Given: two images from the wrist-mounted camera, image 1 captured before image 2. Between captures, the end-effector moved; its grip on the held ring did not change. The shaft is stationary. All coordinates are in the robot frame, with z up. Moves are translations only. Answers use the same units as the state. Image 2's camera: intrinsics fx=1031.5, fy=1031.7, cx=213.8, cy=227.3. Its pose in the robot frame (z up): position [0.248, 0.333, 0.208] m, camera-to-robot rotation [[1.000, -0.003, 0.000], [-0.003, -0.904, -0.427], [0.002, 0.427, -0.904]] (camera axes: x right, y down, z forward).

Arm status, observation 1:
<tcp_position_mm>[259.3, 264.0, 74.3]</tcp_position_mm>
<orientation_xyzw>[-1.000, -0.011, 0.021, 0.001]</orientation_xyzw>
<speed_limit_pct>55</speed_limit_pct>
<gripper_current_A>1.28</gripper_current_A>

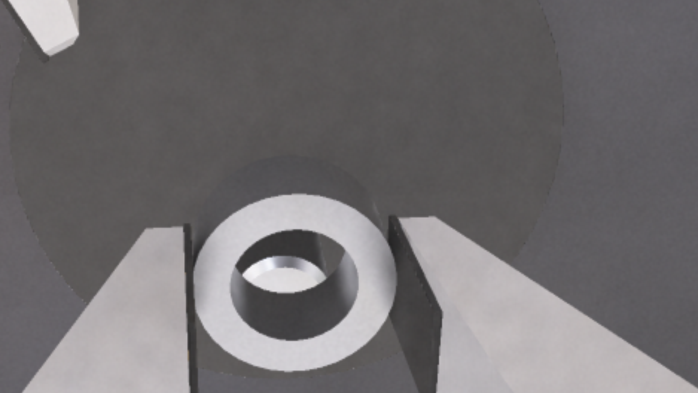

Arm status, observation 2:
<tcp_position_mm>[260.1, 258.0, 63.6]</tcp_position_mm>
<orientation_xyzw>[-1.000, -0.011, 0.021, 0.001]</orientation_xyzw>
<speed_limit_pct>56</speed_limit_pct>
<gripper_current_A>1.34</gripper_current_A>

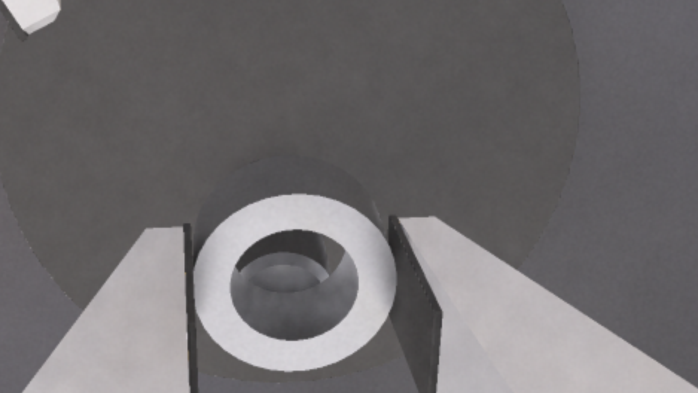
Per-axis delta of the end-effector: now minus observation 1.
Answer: [0.8, -6.0, -10.7]
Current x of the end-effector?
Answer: 260.1 mm
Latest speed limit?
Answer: 56%
